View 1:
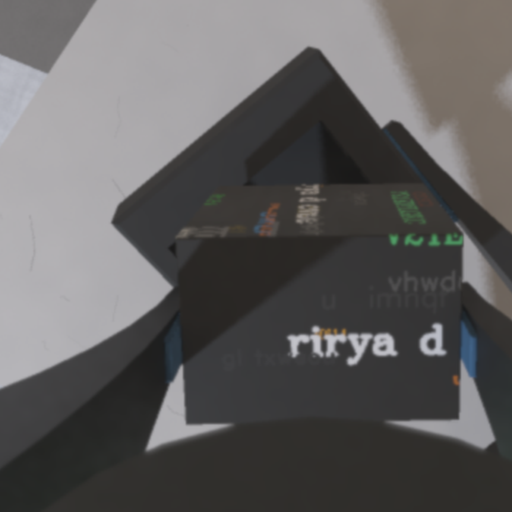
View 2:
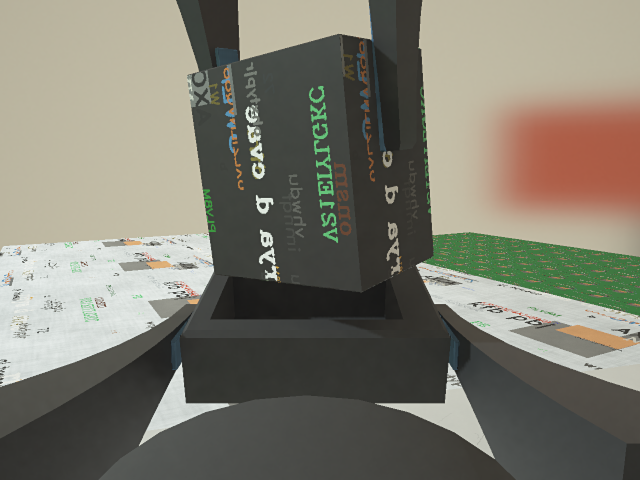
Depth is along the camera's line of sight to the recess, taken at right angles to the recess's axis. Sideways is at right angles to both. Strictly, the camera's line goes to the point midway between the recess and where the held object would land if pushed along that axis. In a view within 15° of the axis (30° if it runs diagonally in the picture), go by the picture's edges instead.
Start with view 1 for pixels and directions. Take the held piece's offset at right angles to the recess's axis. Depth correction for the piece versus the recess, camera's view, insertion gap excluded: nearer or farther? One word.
nearer
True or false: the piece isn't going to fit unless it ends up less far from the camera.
True
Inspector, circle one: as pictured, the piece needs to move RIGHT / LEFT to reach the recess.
Left
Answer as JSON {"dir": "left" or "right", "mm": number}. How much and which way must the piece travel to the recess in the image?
{"dir": "left", "mm": 6.1}
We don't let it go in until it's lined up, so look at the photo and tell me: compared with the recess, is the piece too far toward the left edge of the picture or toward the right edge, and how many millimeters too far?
Toward the right edge, 6.1 mm
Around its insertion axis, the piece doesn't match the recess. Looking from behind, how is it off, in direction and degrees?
Clockwise by 38°
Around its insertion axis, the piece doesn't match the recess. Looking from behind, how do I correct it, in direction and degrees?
Counter-clockwise by 38°
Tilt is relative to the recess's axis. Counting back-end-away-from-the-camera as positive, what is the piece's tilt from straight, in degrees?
-7 degrees
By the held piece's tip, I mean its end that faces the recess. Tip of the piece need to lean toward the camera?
Yes
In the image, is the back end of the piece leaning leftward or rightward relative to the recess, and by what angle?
Leftward, 8°
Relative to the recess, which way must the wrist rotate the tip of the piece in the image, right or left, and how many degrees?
Left, 8 degrees
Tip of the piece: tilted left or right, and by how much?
Right by 8°
